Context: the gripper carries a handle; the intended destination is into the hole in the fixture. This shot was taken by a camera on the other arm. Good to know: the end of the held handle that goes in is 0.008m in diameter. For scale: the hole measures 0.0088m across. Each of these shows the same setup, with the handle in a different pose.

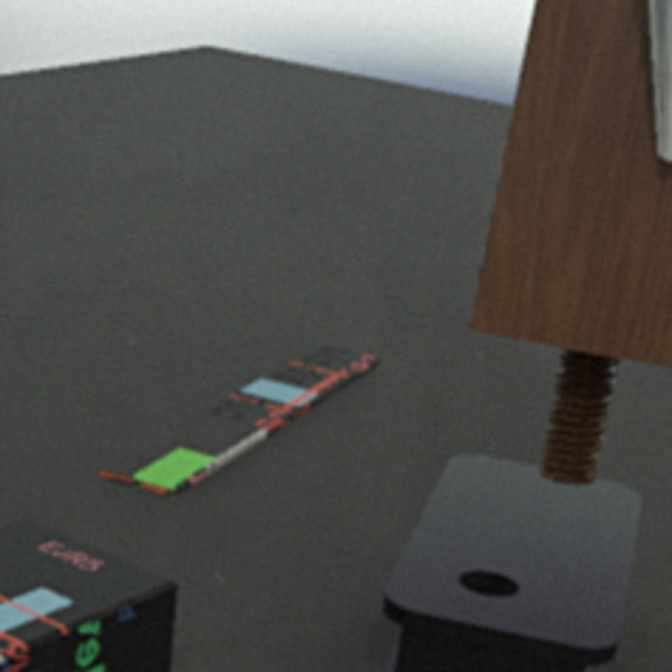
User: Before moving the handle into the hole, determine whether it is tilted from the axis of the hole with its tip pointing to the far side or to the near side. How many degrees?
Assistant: 3 degrees to the near side
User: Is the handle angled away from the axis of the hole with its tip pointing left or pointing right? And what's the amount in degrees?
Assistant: 1 degree right
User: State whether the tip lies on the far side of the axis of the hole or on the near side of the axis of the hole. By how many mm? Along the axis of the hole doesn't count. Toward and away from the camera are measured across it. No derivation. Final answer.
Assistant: 2.1 mm to the far side
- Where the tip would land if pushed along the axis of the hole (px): (542,588)
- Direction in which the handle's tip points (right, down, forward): [-0.14, 0.89, 0.44]

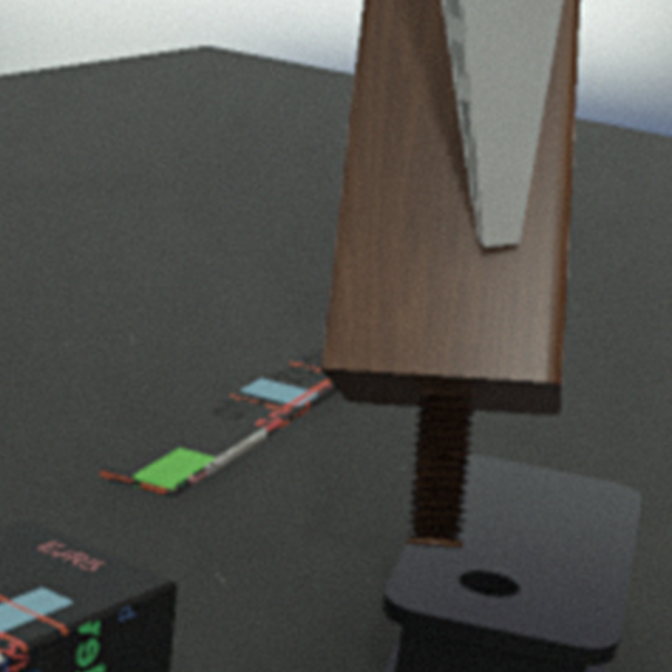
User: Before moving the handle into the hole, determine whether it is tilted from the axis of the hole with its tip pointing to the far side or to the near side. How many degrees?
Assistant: 25 degrees to the near side
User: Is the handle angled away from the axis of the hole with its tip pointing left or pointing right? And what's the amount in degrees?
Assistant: 6 degrees right
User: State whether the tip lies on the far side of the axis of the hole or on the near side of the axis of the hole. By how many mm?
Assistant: 7.7 mm to the near side
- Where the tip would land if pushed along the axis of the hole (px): (426,595)
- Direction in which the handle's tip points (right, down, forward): [-0.08, 0.99, 0.06]
